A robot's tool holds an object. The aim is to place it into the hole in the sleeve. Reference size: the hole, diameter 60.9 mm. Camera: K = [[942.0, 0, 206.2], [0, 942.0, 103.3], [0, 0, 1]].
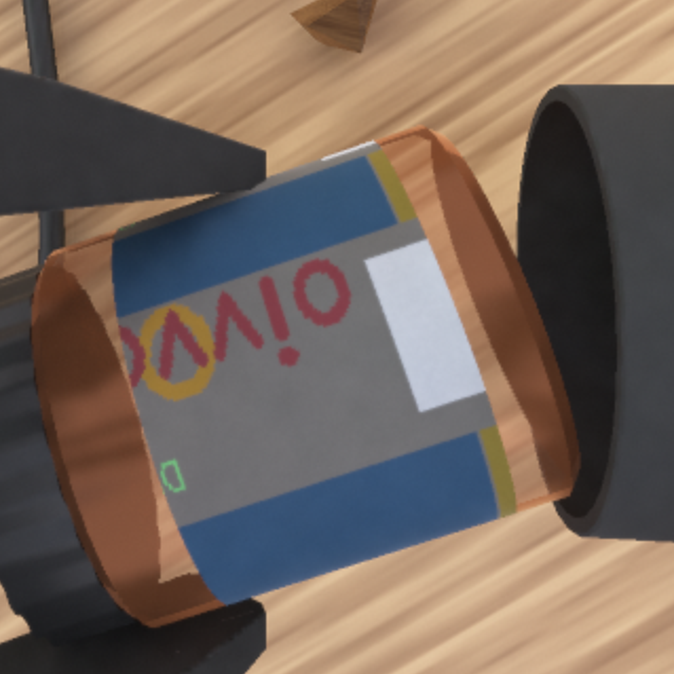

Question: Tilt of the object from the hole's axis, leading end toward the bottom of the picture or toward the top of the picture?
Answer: Up

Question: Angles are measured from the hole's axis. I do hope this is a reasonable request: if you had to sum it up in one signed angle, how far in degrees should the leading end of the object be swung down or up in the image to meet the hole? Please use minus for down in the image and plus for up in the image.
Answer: -20°

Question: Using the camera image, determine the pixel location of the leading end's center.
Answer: (496, 297)

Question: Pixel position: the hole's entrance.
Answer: (557, 300)

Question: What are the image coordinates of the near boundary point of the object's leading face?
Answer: (533, 298)

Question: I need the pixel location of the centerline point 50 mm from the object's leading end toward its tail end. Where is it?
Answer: (184, 401)

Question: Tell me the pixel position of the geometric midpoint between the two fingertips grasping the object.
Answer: (230, 386)

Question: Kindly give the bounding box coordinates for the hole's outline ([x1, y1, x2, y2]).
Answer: [518, 102, 616, 517]

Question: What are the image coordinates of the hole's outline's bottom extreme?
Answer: (567, 512)

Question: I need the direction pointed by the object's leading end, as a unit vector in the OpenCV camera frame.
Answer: [0.94, -0.33, -0.06]

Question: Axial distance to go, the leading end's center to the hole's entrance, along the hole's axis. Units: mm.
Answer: 9 mm

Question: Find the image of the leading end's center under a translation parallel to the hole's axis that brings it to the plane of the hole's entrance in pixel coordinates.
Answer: (561, 299)

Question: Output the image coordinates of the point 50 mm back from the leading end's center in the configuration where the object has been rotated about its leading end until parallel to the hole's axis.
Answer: (169, 289)

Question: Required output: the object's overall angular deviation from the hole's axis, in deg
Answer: 20 degrees
